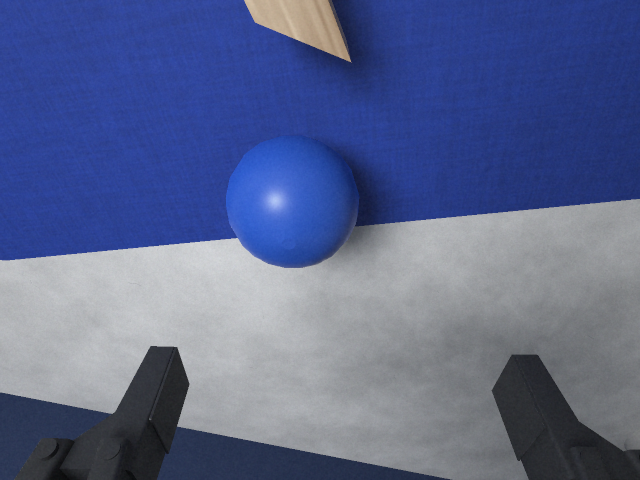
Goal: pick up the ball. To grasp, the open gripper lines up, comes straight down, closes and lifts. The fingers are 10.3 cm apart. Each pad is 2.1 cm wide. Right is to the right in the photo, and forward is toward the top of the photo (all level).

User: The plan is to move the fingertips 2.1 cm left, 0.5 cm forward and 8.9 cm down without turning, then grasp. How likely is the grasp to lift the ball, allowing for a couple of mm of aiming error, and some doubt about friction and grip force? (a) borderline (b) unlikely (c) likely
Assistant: c

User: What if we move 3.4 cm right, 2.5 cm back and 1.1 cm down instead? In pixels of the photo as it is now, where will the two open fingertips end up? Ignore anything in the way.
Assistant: (295, 379) and (561, 385)

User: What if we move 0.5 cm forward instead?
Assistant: (180, 357) and (505, 365)
